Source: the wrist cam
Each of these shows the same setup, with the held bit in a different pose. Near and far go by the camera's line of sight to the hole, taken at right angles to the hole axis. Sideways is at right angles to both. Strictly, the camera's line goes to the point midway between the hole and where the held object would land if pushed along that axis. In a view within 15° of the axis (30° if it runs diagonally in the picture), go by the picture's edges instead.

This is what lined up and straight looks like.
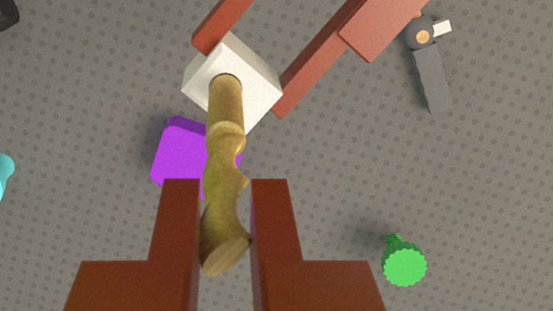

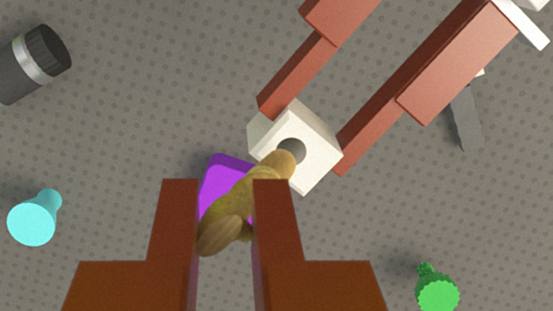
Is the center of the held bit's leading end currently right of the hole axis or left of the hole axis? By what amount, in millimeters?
Left, 5 mm

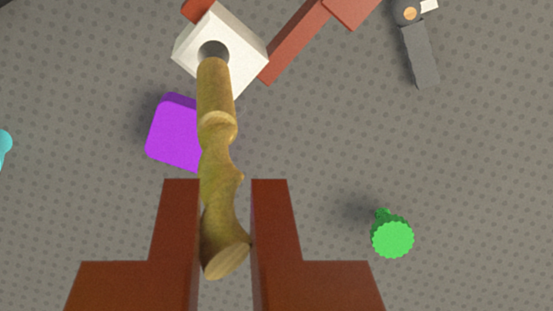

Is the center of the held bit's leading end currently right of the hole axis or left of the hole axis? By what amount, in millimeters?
0 mm

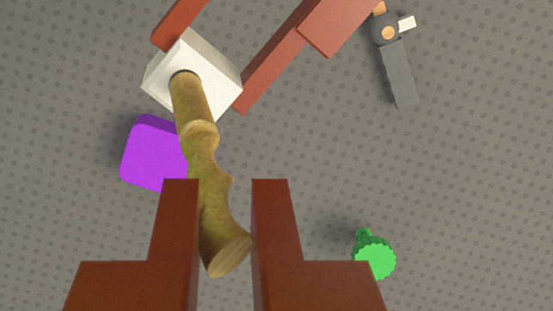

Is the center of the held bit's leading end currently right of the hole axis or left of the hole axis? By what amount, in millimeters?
0 mm

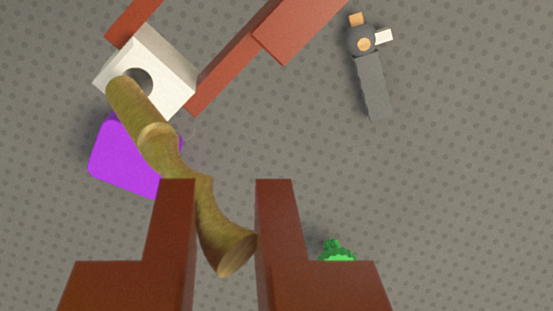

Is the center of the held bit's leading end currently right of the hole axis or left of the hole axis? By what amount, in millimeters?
Left, 4 mm

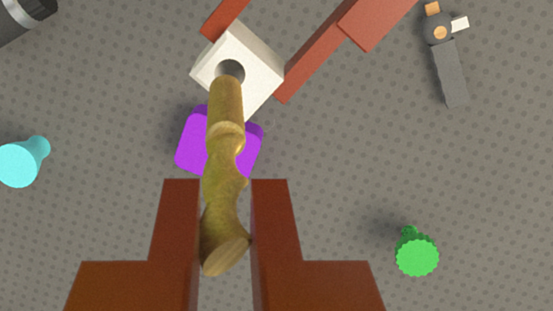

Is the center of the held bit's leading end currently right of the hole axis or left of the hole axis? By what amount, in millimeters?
0 mm

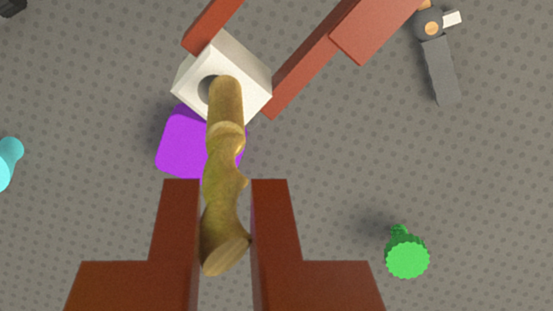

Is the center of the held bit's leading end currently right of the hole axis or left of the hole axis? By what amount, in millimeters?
Right, 4 mm

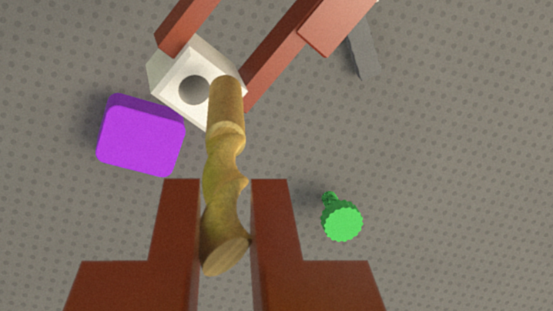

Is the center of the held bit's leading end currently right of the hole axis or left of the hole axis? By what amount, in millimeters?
Right, 12 mm
